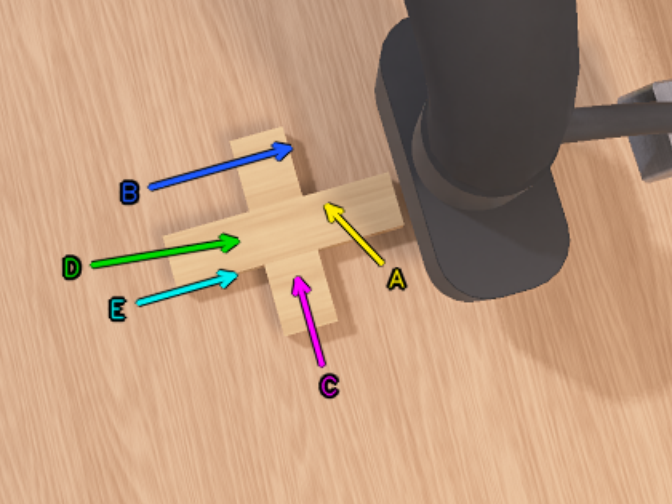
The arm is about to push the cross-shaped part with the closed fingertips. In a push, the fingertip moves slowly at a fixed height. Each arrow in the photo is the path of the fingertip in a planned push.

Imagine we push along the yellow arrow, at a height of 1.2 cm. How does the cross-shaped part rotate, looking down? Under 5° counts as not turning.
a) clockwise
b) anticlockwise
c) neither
b
